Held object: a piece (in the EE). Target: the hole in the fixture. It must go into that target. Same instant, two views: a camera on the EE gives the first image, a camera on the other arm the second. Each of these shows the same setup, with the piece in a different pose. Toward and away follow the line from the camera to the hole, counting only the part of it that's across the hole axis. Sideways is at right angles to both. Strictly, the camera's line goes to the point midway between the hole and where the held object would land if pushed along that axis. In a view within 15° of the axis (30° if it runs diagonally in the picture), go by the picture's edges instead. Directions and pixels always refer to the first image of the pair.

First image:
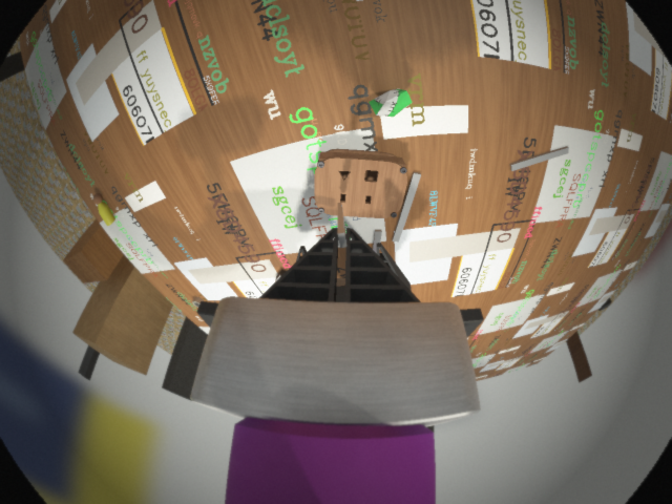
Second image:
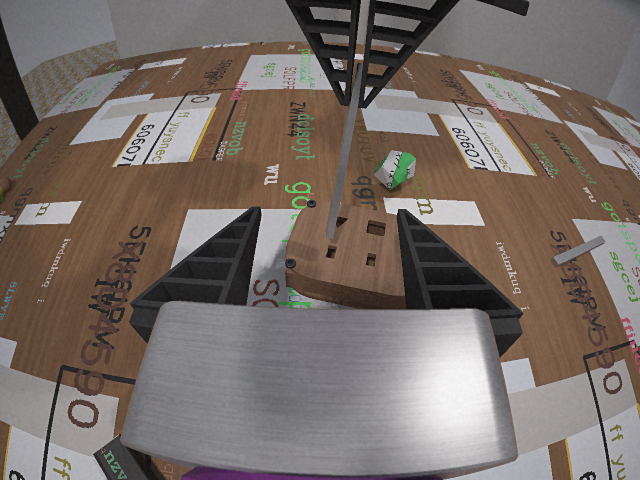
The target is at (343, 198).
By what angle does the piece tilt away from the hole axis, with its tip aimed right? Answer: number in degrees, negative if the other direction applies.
-1
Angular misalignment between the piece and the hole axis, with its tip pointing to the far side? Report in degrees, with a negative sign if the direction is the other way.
+24

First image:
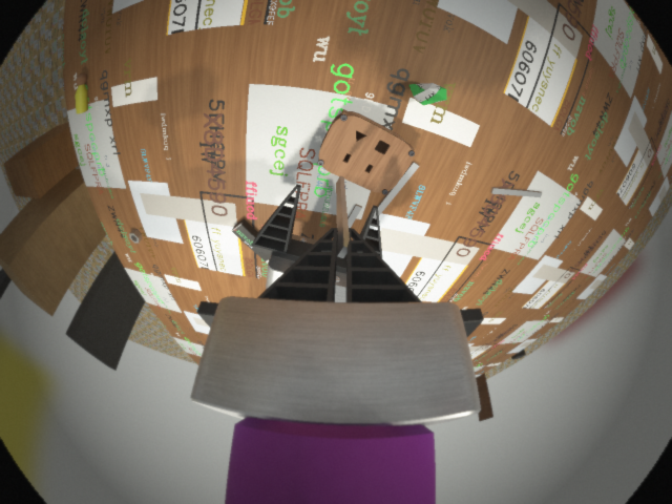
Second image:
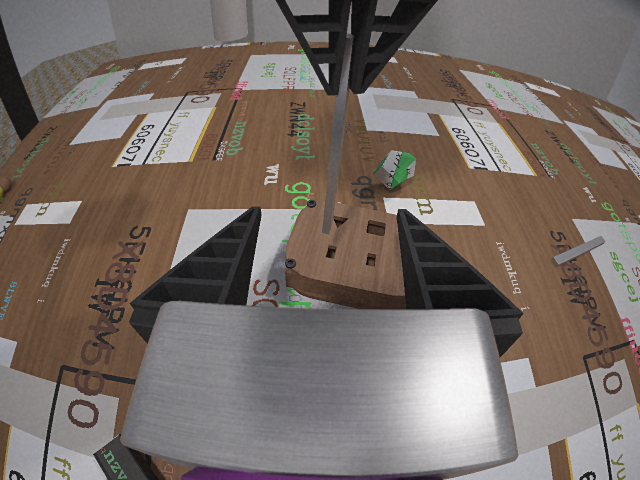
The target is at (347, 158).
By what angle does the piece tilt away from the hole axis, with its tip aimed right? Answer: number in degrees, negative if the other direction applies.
-2
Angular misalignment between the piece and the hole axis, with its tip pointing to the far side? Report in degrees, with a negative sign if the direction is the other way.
+2

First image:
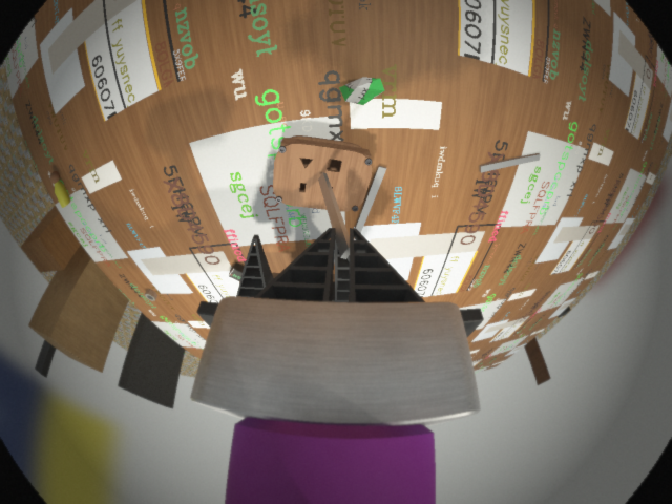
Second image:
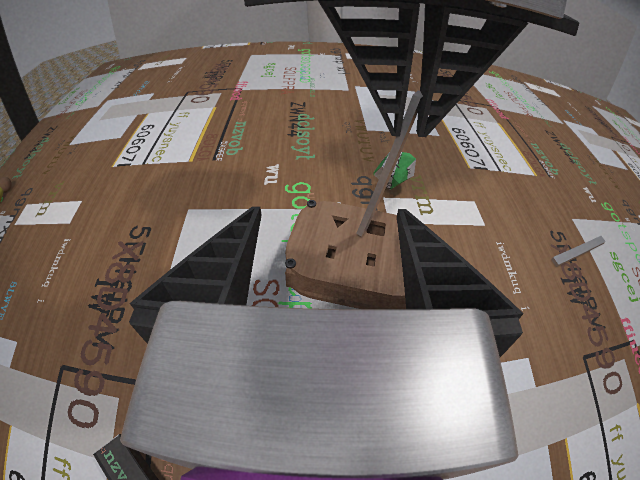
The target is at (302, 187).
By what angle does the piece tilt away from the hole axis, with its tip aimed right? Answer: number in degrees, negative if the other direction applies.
-8
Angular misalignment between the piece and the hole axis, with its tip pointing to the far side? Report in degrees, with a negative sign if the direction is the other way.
+1

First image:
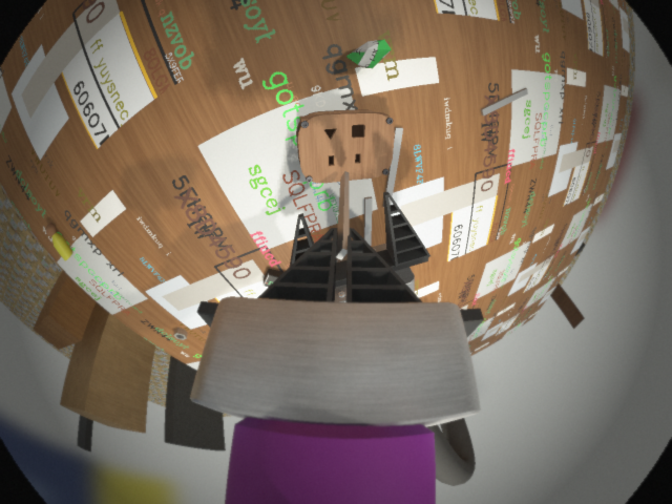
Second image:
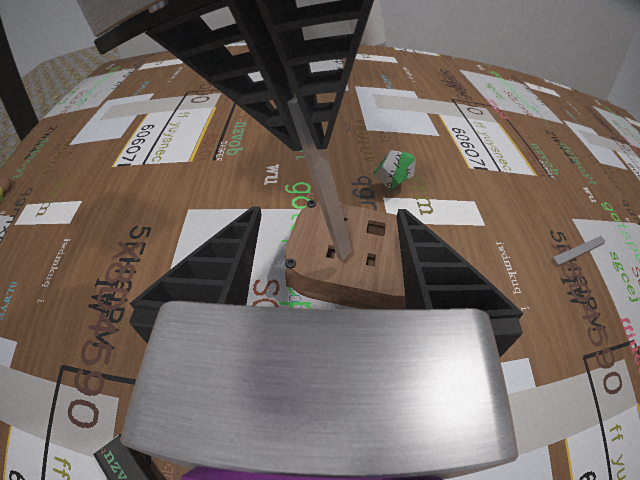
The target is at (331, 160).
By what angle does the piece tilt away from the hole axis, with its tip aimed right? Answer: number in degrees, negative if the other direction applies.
+15
